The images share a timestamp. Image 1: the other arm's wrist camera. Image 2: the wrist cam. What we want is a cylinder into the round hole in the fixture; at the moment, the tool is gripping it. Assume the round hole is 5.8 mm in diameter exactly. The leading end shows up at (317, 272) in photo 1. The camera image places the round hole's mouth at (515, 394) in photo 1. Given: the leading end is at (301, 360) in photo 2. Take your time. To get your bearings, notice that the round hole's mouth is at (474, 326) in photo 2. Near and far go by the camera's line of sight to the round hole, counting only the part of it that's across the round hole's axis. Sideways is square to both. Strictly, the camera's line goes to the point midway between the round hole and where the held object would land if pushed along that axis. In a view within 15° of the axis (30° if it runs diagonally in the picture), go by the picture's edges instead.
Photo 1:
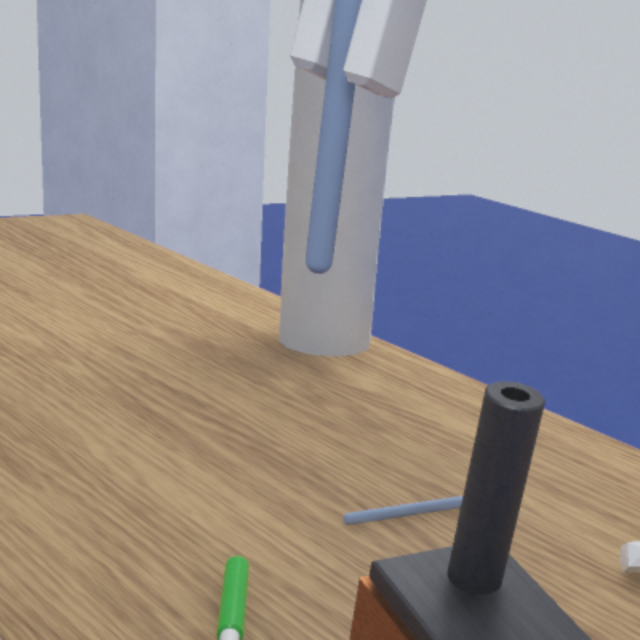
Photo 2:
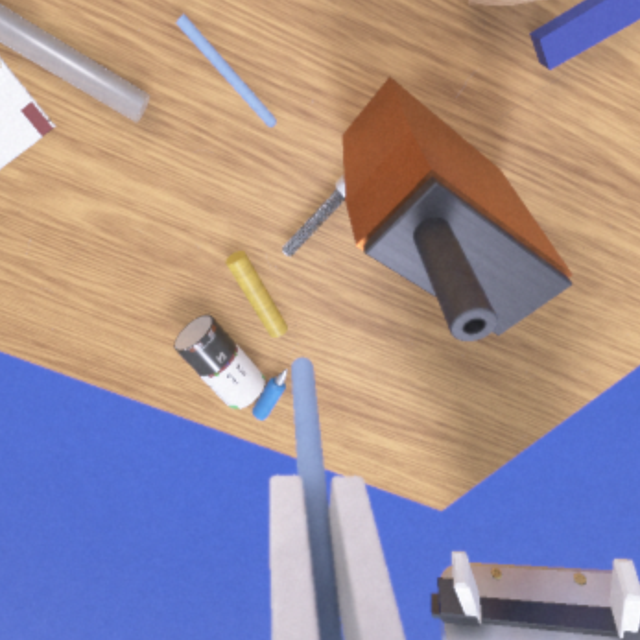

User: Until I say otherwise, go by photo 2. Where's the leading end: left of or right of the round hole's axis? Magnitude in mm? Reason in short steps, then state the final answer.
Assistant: Leading end at (301, 360), round hole at (474, 326)
Gap along the axis ≈ 10.7 mm
Pushed straight in, it lands at (299, 329)
Its miss has a component of 170.0 px left
Scale that way ≈ 4.04 px/mm
Offset = 170.0 / 4.04 = 42.1 mm
Answer: 42.1 mm left
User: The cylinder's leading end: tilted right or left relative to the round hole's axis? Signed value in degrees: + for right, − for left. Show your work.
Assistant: Leading end at (301, 360)
50 mm back along its center line: (320, 580)
If it were straight, that would be at (320, 580)
The difference has a component of 0.0 px right
At about 5.8 px/mm, that's 0.0 / 5.8 = 0.0 mm
Its tail end leans asin(0.0 / 50) = 0° that way
Answer: 0
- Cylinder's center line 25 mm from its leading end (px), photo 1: (333, 145)
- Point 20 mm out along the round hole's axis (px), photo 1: (537, 295)
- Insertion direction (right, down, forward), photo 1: [-0.18, 0.87, 0.47]
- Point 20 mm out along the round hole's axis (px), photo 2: (502, 388)
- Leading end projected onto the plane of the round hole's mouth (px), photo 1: (311, 323)
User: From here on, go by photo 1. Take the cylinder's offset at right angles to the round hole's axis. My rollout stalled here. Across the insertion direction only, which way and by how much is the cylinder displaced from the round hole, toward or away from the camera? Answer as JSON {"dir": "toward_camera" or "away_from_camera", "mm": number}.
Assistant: {"dir": "away_from_camera", "mm": 16.5}
